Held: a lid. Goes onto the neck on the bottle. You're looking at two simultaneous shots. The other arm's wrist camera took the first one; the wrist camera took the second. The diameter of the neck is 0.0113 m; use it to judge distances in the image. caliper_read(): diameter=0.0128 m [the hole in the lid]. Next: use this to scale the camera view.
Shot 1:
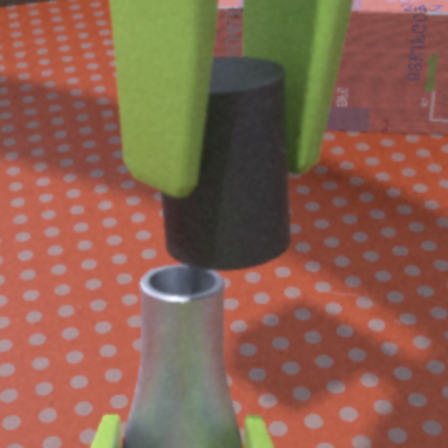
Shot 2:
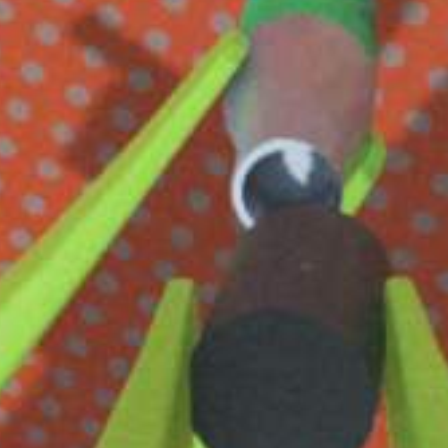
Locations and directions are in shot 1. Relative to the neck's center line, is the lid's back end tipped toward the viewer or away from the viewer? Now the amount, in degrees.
3° toward

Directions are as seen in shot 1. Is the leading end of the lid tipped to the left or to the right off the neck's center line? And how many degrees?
4° right

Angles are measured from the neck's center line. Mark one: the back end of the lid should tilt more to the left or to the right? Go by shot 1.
right

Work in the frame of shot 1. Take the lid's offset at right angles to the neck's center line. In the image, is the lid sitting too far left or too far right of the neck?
Right

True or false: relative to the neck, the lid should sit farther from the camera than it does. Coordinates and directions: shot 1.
True

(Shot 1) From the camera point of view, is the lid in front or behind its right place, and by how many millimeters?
In front, 3.3 mm
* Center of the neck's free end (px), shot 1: [182, 280]
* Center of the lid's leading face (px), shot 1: [228, 243]
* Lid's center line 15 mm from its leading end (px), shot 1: [221, 133]
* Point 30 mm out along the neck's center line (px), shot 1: [182, 61]
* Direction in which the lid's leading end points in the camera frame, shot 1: [0.07, 0.93, 0.35]
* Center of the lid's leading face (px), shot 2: [311, 281]
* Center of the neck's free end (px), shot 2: [287, 193]
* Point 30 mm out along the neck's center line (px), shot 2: [268, 333]
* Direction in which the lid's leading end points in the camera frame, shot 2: [0.15, -0.22, 0.96]
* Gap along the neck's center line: 6.8 mm
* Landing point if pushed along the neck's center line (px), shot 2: [314, 251]
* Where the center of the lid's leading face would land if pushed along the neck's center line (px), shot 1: [227, 291]
